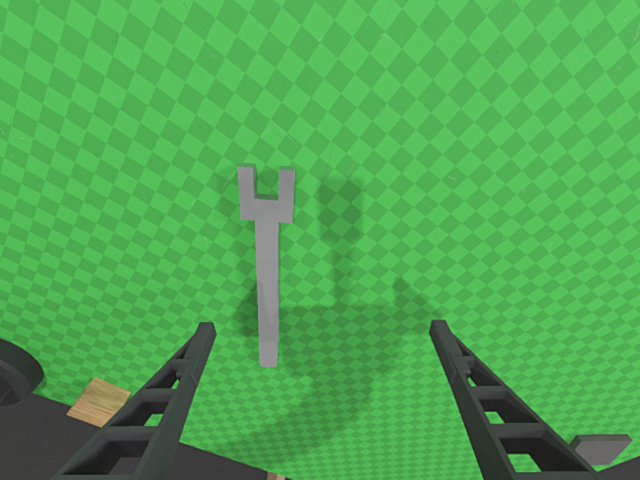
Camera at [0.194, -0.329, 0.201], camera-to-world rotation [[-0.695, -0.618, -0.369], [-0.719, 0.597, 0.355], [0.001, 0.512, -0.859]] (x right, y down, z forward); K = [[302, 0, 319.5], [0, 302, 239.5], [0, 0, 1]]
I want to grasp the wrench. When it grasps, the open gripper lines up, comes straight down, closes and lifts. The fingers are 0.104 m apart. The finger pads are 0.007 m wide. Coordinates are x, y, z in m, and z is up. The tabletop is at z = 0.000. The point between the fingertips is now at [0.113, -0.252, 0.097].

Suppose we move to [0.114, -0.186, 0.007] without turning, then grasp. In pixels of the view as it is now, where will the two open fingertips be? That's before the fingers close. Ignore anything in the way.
[198, 283] and [325, 281]

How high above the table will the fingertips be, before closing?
0.007 m

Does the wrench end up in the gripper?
Yes

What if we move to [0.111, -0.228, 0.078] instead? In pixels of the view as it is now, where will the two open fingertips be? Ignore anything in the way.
[203, 325] and [384, 323]

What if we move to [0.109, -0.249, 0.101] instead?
[216, 342] and [432, 340]

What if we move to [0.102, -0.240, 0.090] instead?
[223, 340] and [417, 338]

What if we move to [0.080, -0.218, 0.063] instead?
[241, 339] and [397, 337]
